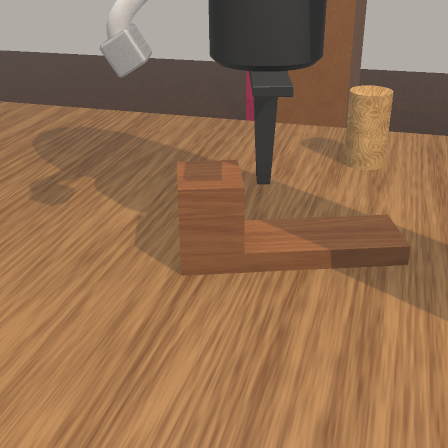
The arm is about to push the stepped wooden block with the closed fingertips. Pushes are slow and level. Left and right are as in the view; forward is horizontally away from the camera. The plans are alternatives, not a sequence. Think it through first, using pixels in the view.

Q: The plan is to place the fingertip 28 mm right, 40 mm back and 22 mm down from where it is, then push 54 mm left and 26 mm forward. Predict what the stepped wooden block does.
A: Center of mass: (253, 226)
Path: (307, 235) to (226, 218)
Looking along the push, its line passes 15 mm left of the center of mass.
Pushing on the left turns it clockwise.
Answer: It slides, and turns clockwise by about 10° (seen from above).

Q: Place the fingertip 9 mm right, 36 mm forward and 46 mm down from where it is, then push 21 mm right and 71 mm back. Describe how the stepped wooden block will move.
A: Center of mass: (253, 226)
Path: (269, 216) to (308, 262)
Looking along the push, its line passes 27 mm left of the center of mass.
Pushing on the left turns it clockwise.
Answer: It slides, and turns clockwise by about 45° (seen from above).
